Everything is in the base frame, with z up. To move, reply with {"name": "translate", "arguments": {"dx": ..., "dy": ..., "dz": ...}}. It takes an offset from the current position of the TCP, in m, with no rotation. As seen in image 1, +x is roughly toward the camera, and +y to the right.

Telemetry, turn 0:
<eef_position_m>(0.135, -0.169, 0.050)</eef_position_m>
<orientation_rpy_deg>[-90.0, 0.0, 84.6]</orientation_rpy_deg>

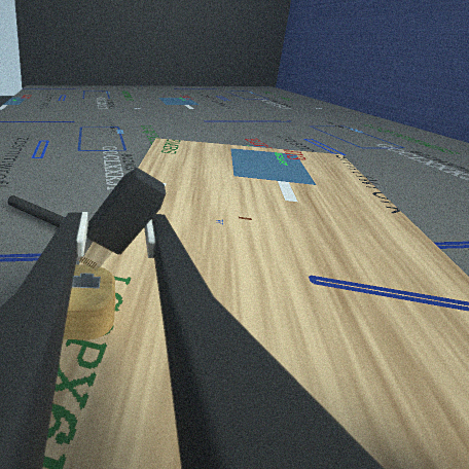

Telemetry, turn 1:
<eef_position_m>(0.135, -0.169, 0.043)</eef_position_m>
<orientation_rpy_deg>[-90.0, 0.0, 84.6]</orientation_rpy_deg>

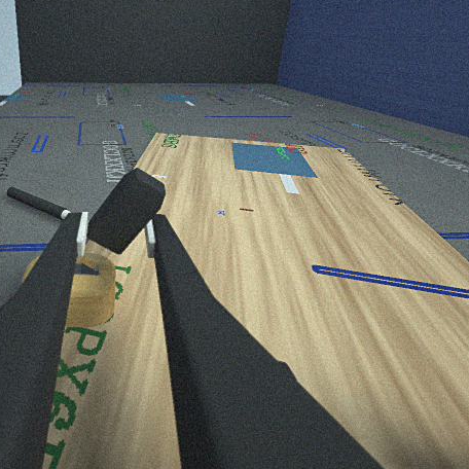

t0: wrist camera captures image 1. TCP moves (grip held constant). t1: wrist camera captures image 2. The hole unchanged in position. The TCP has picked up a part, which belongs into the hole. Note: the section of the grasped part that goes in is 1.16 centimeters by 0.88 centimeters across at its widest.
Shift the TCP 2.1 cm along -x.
{"name": "translate", "arguments": {"dx": -0.021, "dy": 0.000, "dz": 0.000}}
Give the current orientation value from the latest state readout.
[-90.0, 0.0, 84.6]
